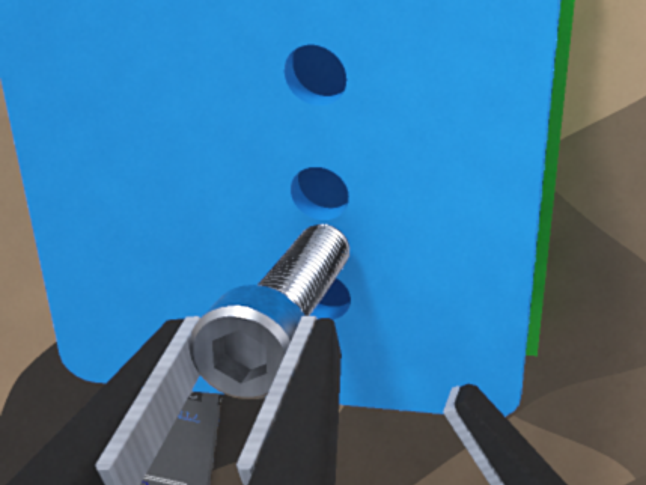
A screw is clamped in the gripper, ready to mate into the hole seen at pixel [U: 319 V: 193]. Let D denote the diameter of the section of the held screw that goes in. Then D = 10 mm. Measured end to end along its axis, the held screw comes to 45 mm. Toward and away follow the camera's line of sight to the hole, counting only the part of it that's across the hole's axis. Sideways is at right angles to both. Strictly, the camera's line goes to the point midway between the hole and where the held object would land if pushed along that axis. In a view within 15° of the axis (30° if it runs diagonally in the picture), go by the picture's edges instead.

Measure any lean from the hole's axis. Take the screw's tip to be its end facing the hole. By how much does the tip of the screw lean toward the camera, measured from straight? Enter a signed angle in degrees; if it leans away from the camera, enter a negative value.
-5°

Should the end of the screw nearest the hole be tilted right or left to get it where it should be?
left

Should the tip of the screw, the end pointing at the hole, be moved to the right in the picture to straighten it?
No

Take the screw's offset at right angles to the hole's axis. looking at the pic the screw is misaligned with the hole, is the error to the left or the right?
to the right

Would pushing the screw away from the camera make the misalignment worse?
Yes

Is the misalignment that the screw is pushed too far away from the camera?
Yes
